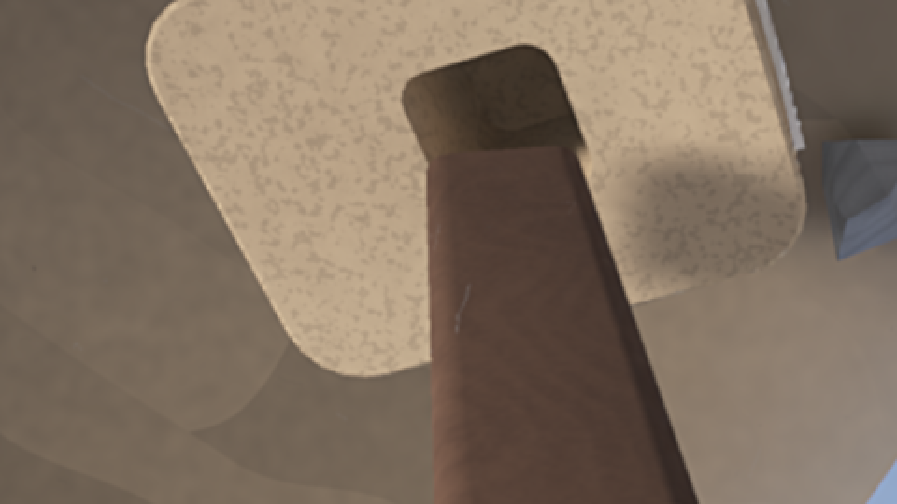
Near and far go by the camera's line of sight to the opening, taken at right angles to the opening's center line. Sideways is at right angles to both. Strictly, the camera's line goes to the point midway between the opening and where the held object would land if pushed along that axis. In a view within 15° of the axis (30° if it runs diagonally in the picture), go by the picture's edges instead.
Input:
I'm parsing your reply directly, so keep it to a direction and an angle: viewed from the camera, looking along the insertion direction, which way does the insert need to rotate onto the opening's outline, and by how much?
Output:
counterclockwise 17°
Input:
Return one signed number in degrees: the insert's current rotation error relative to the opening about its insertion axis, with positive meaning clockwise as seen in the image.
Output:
17
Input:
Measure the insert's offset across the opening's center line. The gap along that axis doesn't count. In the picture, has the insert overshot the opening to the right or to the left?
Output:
It has overshot to the right.
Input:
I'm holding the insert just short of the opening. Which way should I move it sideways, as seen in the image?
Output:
Left.
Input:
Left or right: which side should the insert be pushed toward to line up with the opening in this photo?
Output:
left
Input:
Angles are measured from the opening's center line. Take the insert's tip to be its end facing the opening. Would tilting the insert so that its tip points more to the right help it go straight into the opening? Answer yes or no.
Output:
yes
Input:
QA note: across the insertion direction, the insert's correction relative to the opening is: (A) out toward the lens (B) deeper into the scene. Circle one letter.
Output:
A
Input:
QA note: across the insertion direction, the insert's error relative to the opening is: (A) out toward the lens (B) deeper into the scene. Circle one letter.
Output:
B
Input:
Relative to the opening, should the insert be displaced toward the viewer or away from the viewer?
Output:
Toward the viewer
